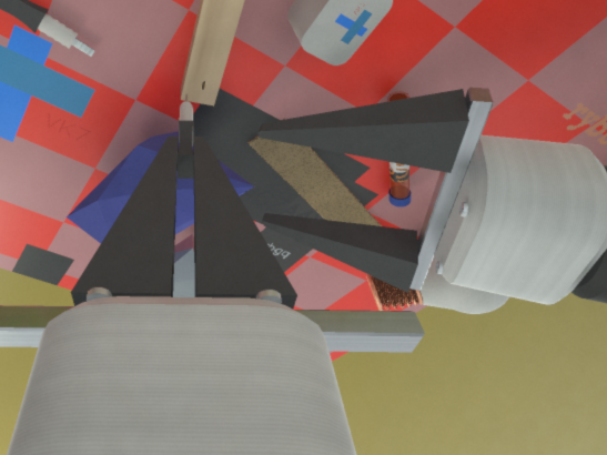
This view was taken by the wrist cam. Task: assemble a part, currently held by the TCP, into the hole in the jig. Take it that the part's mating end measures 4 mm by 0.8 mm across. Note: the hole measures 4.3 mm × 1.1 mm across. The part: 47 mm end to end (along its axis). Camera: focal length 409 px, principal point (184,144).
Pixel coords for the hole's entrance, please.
(203,85)
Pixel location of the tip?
(186,97)
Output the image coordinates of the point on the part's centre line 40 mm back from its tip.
(185,154)
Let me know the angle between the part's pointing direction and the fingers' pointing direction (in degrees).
0°
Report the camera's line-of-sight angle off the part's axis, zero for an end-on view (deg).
31°
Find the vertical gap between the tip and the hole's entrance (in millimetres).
10.1 mm
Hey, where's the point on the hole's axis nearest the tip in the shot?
(204,96)
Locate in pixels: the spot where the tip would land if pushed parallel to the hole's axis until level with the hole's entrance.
(186,86)
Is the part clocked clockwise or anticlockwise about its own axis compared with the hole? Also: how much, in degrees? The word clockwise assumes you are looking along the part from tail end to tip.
Unclear from this view: probably between 8° clockwise and 26° anticlockwise. I'd look again from closer, or from another side.
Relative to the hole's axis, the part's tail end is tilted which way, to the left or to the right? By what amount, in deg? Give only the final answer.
0°
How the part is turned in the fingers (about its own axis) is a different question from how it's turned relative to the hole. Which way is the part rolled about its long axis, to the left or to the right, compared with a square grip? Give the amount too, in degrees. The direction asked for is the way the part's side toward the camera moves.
Unclear from this view: somewhere between 20° left and 15° right. I'd look again from closer, or from another side.
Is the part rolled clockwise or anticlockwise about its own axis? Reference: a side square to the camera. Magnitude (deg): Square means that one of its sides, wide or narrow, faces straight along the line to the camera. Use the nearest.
Hard to tell from this view: probably between 19° clockwise and 15° anticlockwise. I'd look again from closer, or from another side.
